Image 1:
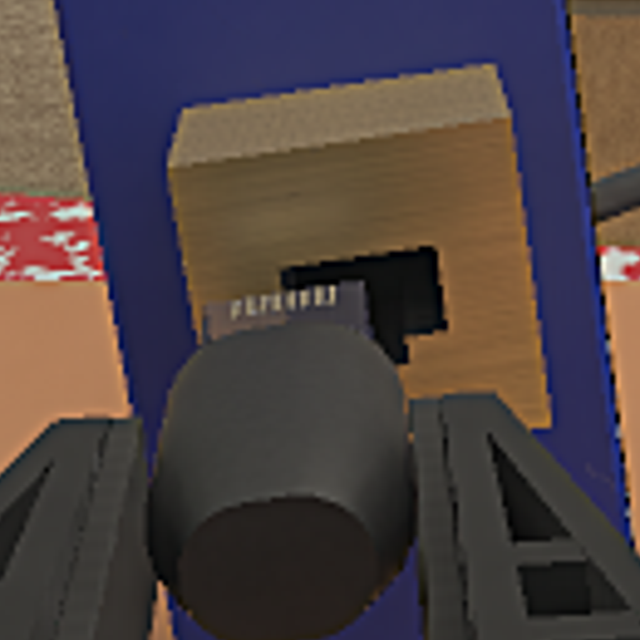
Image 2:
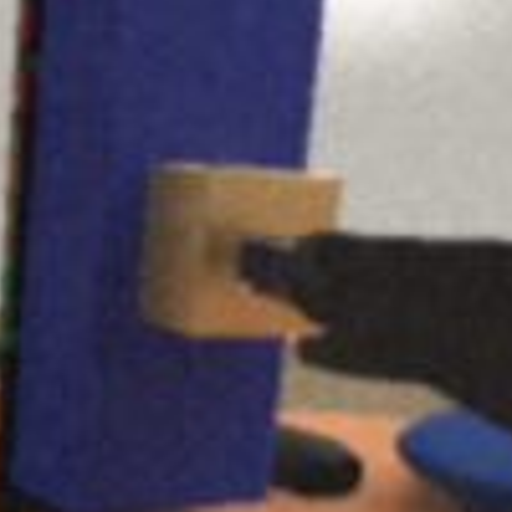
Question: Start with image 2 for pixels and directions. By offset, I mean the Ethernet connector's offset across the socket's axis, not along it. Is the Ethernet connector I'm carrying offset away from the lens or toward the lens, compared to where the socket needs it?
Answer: It's offset toward the lens.
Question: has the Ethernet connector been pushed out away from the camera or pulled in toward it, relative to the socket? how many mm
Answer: pulled in toward the camera, 5.4 mm
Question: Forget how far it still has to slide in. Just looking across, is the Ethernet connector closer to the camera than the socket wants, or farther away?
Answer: closer
